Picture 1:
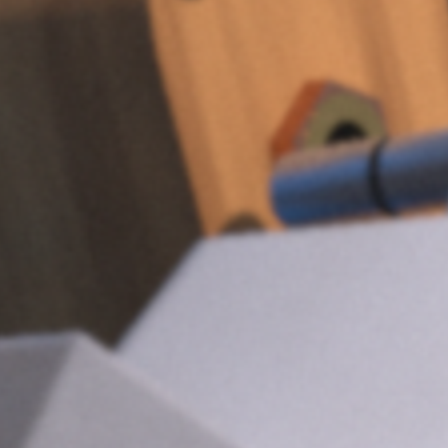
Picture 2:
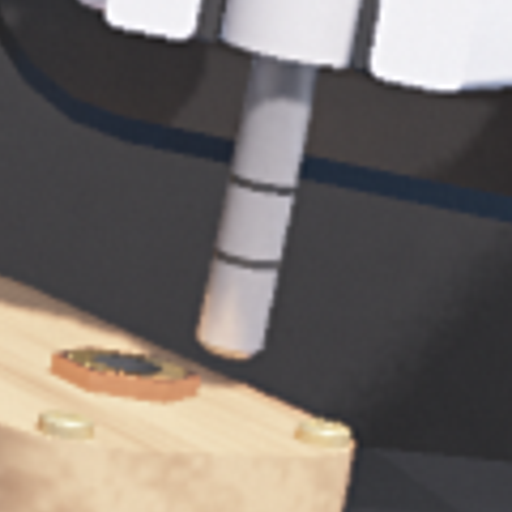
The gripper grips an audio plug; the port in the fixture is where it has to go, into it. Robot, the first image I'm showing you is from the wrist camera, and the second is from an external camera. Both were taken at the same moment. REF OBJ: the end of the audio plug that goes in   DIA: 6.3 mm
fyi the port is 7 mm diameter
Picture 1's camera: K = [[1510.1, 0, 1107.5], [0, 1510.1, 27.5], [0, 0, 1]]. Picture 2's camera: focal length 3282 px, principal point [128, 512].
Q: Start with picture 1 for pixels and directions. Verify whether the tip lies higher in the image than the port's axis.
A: No
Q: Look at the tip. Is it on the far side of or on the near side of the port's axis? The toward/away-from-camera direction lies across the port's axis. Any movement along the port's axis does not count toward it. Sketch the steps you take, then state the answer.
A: Picture 1: tip at [287, 195], port at [348, 160]
Picture 2: tip at [227, 350], port at [127, 364]
Let g be the gap along the axis, d the offset away from picture 1's camera, and s the offset downward in picture 1
s ≈ 2.3 mm
In picture 1 it looks -4.5 mm out along the axis: 0.83 g + 0.56 d - 0.01 s = -4.5
In picture 2 it looks 9.5 mm across the axis (right is positive): -0.95 d - 0.31 s = 9.5
Solving: g = 1.9 mm, d = -10.8 mm
So: Near side
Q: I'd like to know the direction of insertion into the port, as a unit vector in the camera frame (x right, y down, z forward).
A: [-0.99, 0.10, 0.13]
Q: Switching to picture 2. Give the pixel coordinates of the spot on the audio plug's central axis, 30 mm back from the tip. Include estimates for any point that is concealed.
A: [289, 48]
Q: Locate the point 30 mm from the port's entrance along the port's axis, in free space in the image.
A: [178, 53]
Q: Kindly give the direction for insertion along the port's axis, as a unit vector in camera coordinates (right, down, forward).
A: [-0.16, 0.96, 0.23]
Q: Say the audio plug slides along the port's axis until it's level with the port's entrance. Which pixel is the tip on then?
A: [224, 369]
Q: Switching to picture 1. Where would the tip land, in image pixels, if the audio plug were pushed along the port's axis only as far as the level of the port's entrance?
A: [264, 197]
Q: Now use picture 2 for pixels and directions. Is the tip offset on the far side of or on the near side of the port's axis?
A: Far side
